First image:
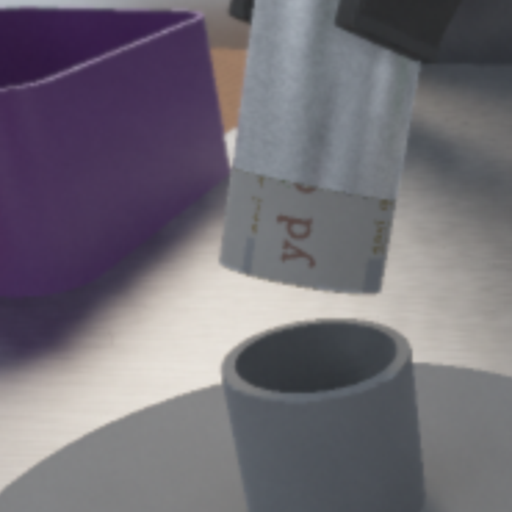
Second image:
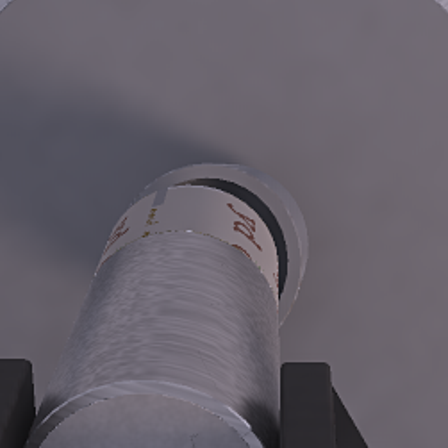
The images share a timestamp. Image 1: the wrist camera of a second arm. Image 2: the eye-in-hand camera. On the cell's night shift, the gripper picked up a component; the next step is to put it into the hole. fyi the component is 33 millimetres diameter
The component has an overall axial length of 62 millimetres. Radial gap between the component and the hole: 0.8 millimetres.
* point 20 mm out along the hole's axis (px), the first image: [305, 270]
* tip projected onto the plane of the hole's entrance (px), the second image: [205, 256]

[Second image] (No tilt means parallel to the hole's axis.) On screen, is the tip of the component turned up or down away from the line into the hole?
up

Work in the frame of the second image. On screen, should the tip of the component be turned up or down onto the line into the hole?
down

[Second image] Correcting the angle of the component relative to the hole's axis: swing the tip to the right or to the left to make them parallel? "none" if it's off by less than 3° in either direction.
right

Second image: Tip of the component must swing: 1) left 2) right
2
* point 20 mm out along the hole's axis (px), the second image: [190, 272]
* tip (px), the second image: [191, 265]
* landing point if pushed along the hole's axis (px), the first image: [313, 357]

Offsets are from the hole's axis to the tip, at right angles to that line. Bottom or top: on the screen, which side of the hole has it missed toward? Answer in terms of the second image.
top

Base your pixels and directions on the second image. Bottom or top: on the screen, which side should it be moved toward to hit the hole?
bottom
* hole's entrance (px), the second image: [205, 261]
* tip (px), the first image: [301, 278]
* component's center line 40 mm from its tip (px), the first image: [331, 85]
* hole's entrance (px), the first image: [317, 355]
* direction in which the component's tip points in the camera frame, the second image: [0.00, -0.20, 0.98]

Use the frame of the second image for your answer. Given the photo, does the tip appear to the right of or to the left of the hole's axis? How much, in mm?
0.0 mm
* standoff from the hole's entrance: 18.6 mm
